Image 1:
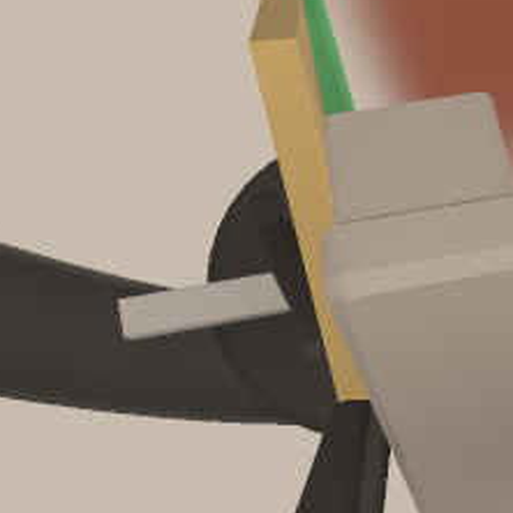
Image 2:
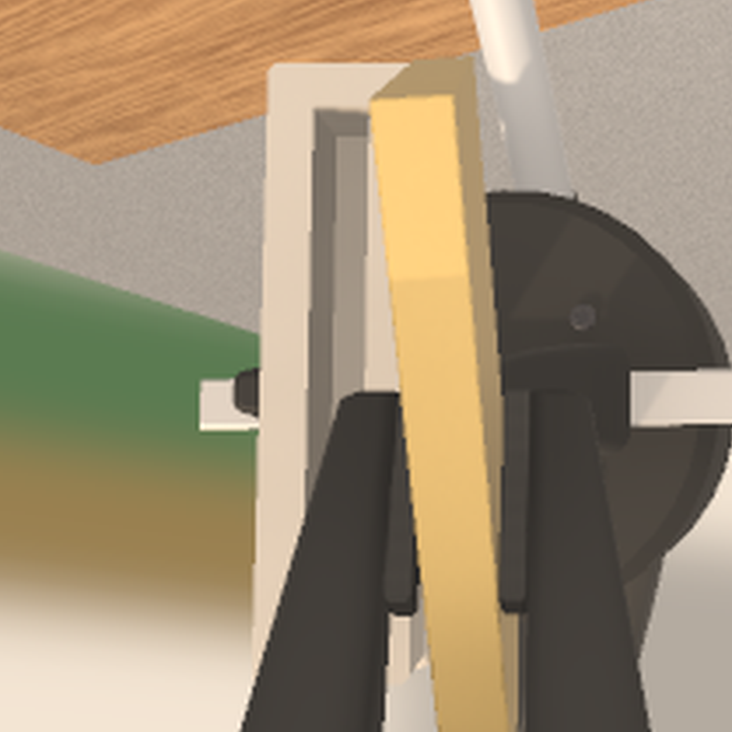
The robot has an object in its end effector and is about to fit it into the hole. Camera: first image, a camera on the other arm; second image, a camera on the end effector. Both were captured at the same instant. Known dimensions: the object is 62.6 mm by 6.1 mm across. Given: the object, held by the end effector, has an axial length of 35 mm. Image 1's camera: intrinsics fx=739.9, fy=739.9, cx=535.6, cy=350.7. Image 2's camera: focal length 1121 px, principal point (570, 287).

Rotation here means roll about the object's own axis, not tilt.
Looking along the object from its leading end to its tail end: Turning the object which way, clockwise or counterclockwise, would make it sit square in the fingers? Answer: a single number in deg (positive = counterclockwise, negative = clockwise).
3.0

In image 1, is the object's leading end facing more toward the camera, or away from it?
toward

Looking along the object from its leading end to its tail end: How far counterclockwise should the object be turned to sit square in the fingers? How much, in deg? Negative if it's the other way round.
3.0

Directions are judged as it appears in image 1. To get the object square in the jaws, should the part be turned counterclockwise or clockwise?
counterclockwise

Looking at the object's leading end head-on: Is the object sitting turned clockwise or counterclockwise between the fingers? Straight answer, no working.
clockwise
